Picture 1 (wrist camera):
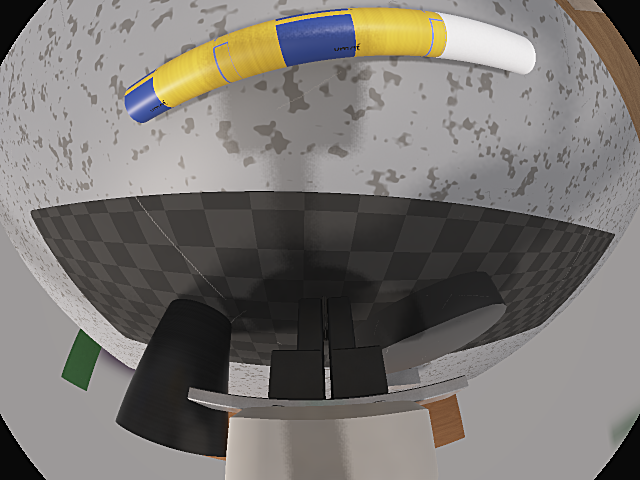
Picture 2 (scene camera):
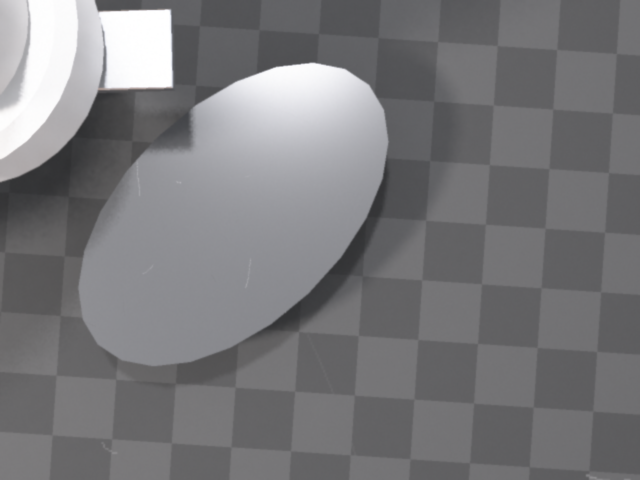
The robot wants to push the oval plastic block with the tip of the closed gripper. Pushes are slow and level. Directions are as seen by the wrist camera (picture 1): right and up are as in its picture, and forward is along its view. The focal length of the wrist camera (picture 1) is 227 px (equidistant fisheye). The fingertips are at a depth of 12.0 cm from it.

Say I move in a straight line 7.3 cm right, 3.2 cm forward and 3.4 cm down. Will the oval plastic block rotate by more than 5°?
No.
